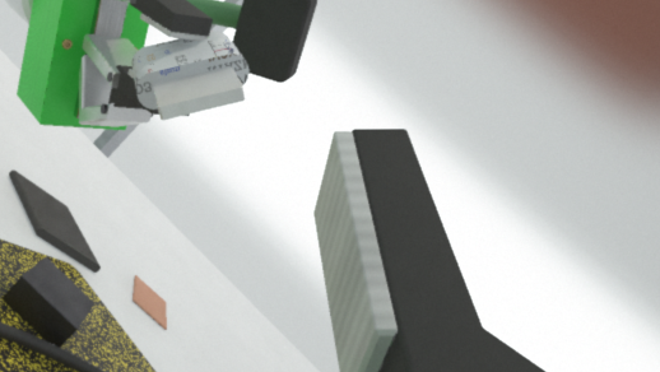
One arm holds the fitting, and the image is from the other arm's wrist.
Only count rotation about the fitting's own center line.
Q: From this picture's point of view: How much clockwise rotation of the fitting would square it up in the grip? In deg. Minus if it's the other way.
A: 25
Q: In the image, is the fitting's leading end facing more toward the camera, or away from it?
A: toward
